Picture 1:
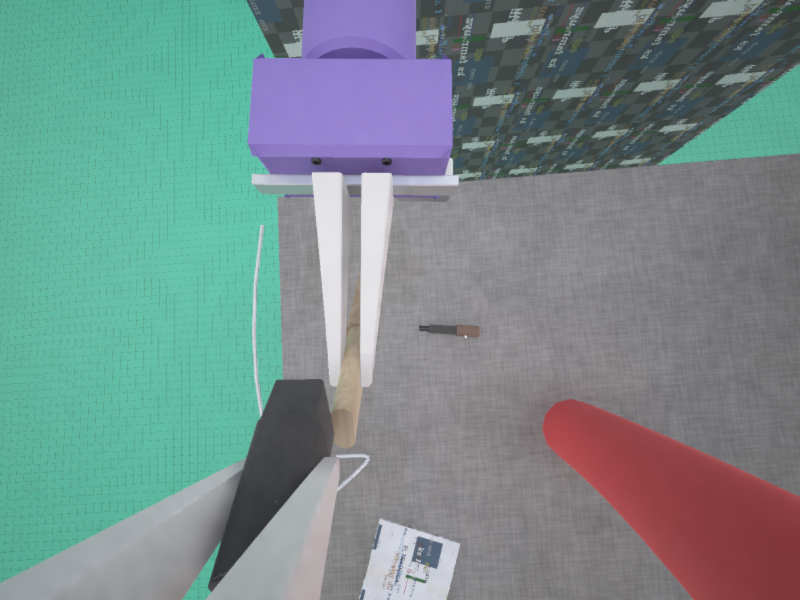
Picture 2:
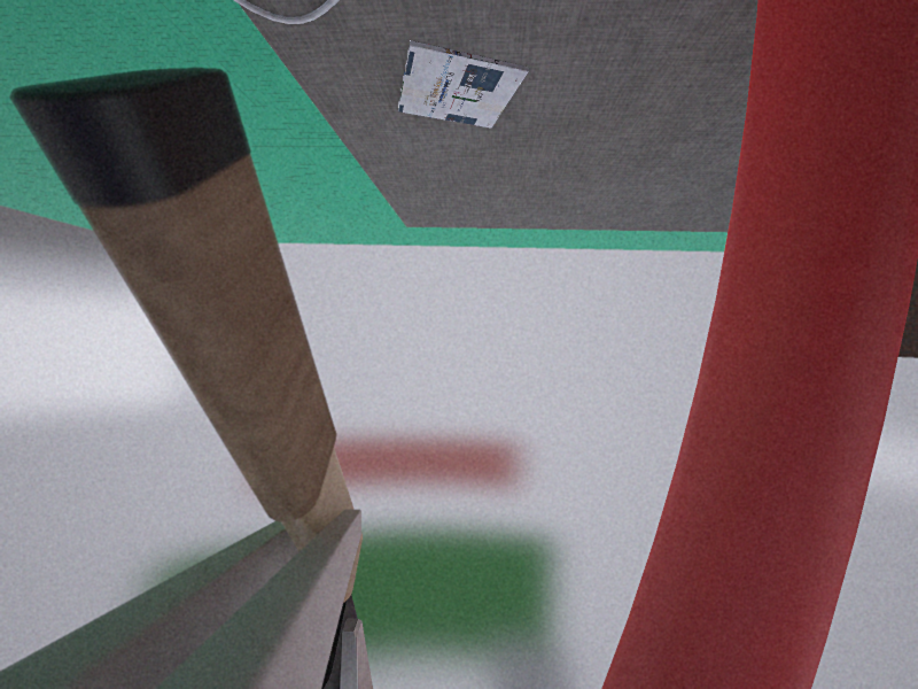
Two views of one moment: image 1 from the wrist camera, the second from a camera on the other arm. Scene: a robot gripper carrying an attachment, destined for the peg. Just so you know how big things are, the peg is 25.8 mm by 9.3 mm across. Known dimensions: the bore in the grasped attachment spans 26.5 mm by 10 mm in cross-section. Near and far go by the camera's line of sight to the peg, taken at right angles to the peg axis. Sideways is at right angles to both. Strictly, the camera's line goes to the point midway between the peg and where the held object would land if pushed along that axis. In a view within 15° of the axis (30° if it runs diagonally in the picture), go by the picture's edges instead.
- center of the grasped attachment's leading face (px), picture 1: (307,409)
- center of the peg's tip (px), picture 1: (343,429)
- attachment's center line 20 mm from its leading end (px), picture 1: (294,455)
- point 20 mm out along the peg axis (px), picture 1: (335,473)
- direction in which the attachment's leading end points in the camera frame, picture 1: [0.00, -0.56, 0.83]
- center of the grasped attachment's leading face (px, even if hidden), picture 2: (294,612)
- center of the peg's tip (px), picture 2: (344,562)
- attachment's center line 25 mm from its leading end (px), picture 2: (314,633)
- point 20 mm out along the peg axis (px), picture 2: (354,585)
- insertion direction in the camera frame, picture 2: [0.00, -0.78, -0.63]
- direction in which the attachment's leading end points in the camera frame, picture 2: [-0.01, -0.75, -0.66]
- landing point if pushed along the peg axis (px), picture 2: (293,610)
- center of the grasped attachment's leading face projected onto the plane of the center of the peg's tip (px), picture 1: (308,405)

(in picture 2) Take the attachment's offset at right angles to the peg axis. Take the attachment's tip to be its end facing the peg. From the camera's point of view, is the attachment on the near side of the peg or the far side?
The near side.

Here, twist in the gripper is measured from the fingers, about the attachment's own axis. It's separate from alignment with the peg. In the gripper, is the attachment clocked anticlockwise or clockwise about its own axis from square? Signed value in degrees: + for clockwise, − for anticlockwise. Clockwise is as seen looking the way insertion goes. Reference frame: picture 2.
0

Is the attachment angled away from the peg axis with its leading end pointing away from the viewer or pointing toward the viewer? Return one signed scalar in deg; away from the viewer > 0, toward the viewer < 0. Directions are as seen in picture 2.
-1

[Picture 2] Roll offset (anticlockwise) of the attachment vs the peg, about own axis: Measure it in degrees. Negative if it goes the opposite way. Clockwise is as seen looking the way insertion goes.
1

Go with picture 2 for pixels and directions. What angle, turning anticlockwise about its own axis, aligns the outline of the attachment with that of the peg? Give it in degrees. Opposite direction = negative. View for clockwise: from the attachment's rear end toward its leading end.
-1

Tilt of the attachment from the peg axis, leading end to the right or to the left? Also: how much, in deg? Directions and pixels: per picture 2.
2 deg left

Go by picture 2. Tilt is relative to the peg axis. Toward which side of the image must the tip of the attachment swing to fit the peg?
Right
